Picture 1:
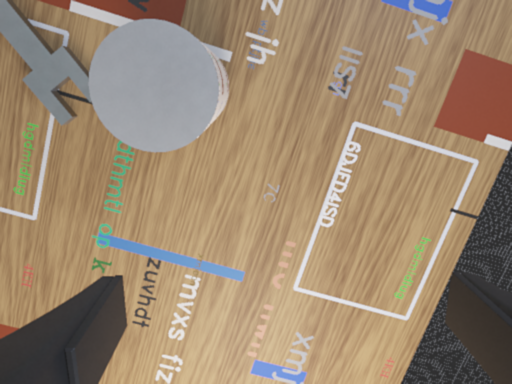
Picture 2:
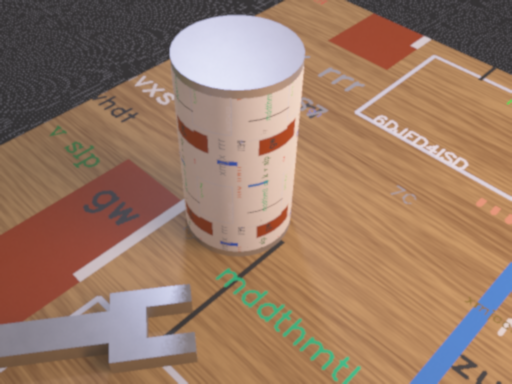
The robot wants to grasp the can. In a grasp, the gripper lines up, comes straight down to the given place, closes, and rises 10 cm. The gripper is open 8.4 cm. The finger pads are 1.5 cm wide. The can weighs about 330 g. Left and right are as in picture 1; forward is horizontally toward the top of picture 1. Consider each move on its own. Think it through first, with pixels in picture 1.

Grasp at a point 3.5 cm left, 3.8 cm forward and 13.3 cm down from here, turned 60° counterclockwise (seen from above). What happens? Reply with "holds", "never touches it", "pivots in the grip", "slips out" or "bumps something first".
Open fingertips: [168, 178] and [241, 44]
Their height above the table: 10.9 cm
Way in: clear.
The fingers overlap it by 1.3 cm from their tips.
They meet a corner or a slope.
That's too steep for friction to hold.
Answer: slips out

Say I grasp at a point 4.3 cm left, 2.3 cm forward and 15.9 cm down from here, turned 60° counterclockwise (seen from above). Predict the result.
Open fingertips: [164, 192] and [229, 75]
Their height above the table: 8.4 cm
Way in: a finger hits the can at [213, 66].
Answer: A finger hits the can on the way in.
